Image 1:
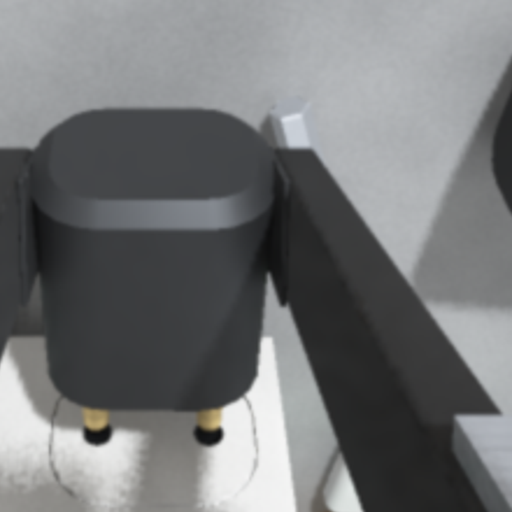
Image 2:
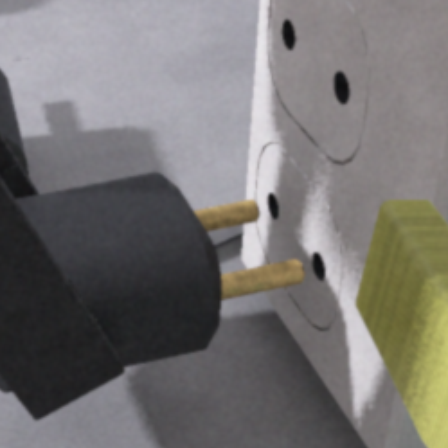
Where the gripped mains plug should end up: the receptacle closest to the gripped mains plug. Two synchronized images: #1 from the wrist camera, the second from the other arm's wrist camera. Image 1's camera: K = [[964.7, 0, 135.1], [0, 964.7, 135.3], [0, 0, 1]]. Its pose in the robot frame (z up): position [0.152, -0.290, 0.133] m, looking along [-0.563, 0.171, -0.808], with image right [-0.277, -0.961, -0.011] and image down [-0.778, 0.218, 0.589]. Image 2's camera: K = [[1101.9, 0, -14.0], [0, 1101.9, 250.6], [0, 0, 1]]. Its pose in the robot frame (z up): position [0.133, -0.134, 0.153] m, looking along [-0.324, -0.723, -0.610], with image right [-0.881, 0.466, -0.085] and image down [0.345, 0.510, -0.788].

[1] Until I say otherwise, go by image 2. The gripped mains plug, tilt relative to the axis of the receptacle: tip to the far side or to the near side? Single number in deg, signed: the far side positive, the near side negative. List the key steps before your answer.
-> If it were straight, the gripped mains plug would be seen about 69° from end-on
It's seen about 69° from end-on
Its tail end leans 69 - 69 = 0°
Answer: 0
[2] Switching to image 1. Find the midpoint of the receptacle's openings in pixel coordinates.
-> (153, 433)
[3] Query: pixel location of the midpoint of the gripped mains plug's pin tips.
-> (152, 420)
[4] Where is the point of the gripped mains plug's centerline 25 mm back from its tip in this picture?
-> (152, 317)
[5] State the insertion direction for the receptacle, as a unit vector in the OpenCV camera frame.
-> [0.01, 0.81, 0.59]
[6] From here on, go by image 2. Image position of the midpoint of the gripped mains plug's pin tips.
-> (277, 239)
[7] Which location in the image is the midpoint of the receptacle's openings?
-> (295, 235)
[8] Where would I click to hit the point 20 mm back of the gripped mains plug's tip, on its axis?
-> (171, 261)
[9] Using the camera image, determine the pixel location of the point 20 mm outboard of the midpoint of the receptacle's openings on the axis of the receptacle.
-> (189, 257)
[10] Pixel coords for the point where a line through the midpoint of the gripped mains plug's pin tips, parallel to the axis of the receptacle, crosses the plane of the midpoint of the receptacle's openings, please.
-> (295, 235)
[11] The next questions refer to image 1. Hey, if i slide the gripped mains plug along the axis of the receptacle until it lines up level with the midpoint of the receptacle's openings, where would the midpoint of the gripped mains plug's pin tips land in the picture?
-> (152, 433)
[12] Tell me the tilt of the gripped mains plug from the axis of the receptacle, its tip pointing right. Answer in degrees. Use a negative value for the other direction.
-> 0
